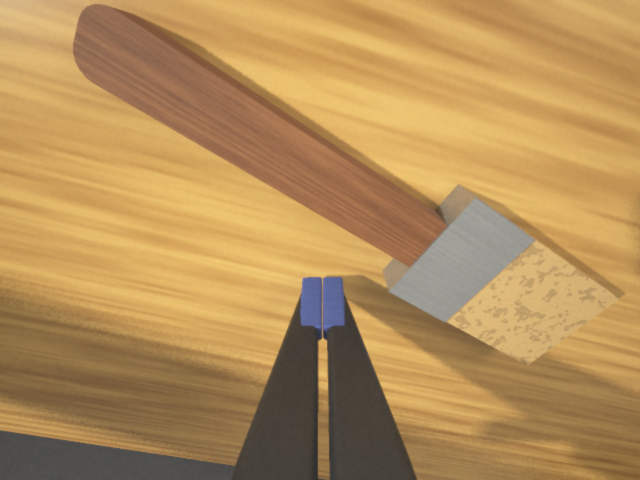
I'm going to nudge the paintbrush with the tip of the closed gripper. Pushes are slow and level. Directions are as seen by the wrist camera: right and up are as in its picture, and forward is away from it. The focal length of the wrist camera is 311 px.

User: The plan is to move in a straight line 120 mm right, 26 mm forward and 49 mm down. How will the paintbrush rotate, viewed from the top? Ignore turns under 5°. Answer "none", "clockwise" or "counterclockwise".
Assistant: none
